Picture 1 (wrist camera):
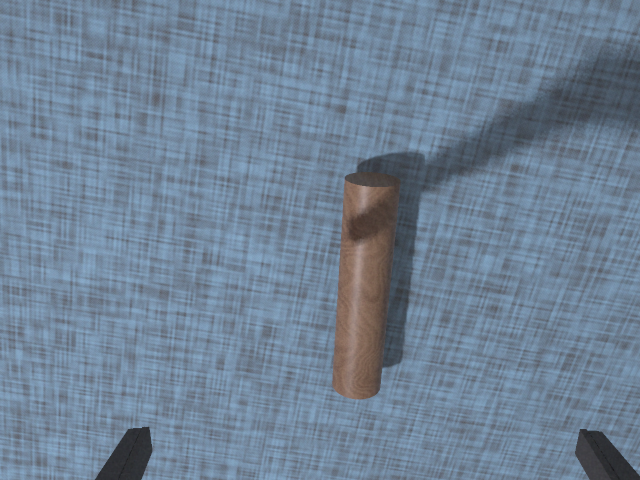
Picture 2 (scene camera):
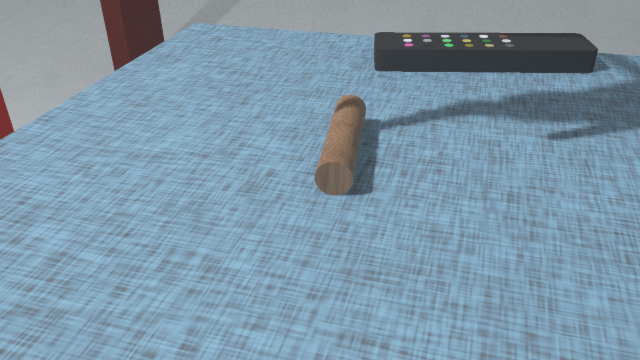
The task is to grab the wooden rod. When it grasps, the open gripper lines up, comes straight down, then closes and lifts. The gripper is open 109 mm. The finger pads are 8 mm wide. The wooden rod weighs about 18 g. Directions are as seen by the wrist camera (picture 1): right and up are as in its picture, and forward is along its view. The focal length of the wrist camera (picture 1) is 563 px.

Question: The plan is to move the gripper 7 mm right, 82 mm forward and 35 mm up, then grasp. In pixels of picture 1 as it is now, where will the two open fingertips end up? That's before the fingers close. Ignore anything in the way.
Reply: (230, 280) and (502, 281)

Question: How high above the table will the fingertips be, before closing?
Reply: 5 mm

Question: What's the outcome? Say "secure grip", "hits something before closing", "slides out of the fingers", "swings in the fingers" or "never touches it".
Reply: secure grip
